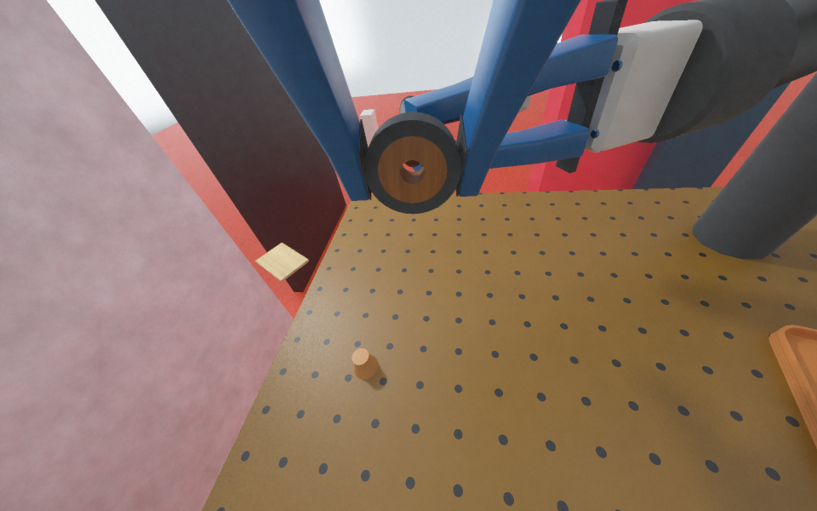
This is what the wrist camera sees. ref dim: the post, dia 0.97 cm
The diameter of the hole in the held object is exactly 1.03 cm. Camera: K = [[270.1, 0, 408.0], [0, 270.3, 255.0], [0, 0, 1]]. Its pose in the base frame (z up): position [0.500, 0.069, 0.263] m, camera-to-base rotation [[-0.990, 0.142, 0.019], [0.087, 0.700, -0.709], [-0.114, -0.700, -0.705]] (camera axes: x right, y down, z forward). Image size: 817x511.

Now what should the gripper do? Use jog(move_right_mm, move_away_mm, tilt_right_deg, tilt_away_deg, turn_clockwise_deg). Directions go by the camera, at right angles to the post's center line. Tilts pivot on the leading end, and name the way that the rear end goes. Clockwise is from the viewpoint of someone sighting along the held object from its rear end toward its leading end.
jog(0.0, 0.2, 2, 0, 0)

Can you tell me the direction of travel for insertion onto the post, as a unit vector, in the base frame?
[-0.08, -0.99, -0.09]

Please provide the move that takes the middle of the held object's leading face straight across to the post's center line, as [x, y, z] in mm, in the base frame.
[0.0, 0.0, -0.2]

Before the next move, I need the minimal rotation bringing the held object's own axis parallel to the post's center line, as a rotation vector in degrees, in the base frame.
[0, 0, 2]
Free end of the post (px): (412, 158)
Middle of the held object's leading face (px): (412, 160)
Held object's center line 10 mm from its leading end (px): (412, 169)
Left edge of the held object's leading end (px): (369, 162)
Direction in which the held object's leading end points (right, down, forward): [0.03, -0.65, 0.76]
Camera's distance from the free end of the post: 13.2 cm
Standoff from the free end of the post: 3.2 mm
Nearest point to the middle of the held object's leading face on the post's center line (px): (412, 161)
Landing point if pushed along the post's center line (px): (412, 158)
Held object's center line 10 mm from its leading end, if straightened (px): (413, 169)
